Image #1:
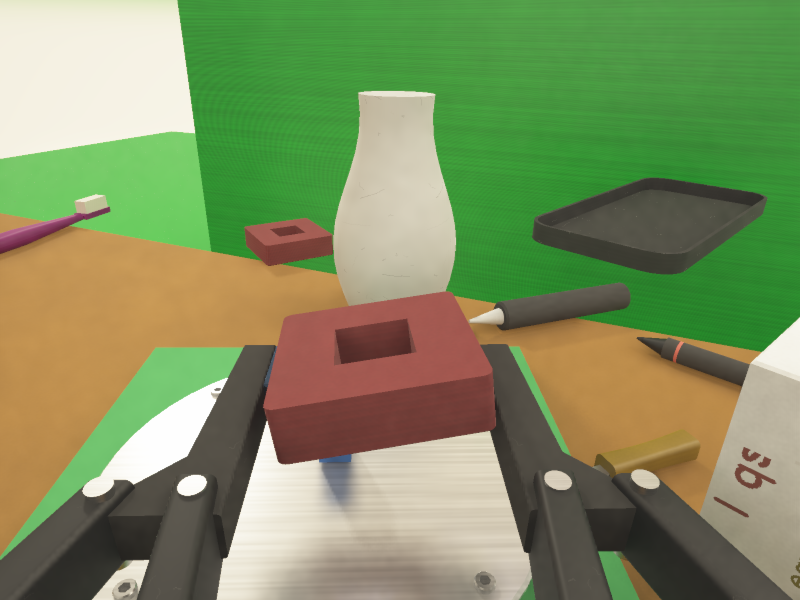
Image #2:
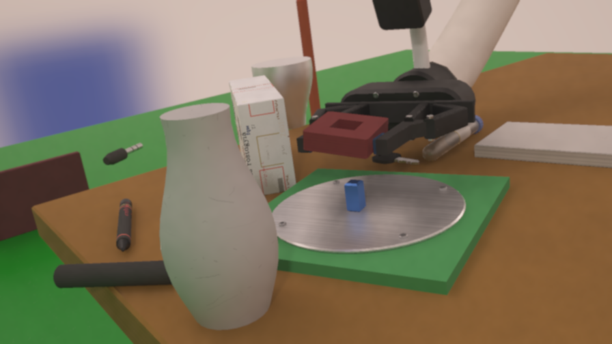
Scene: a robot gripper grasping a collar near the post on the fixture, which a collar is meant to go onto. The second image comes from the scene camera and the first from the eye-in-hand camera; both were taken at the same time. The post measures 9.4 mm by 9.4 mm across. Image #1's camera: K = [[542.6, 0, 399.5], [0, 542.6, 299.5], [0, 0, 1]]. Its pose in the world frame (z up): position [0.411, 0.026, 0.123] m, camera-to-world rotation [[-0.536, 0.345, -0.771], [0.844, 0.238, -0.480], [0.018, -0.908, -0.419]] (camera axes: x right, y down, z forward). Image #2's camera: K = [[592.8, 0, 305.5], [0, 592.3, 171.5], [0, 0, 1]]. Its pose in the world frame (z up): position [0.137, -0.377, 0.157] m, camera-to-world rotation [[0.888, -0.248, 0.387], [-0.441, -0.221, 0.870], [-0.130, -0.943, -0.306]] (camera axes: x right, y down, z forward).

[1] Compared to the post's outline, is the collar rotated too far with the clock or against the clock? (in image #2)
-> against
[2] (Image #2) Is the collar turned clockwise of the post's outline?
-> No.
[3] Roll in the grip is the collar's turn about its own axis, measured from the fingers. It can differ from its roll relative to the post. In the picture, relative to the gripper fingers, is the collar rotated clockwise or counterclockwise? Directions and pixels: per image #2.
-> It's rotated counterclockwise.
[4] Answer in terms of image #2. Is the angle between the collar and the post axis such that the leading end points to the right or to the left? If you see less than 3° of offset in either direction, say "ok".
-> left
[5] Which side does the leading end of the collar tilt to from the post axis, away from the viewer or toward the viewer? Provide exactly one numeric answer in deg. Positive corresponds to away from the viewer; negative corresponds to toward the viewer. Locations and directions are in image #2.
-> 6
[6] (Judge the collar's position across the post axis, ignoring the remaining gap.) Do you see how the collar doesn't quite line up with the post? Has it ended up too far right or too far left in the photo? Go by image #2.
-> It's ended up too far left.
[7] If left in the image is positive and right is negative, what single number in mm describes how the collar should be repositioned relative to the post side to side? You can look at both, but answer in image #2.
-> -1.8 mm
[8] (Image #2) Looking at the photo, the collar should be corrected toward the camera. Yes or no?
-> Yes
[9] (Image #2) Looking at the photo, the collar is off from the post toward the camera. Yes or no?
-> No
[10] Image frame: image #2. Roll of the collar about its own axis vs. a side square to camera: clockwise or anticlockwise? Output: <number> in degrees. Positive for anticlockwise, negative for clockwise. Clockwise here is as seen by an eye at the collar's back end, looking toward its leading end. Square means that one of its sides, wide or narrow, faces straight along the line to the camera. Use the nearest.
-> -21
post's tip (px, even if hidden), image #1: (334, 400)
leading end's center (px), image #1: (381, 389)
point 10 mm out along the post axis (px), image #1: (333, 371)
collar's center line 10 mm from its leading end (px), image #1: (375, 352)
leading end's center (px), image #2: (346, 143)
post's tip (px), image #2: (353, 181)
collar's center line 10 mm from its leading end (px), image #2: (346, 129)
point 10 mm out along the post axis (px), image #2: (351, 166)
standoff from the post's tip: 0.0190 m
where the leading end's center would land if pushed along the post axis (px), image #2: (349, 169)
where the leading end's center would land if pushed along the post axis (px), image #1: (380, 452)
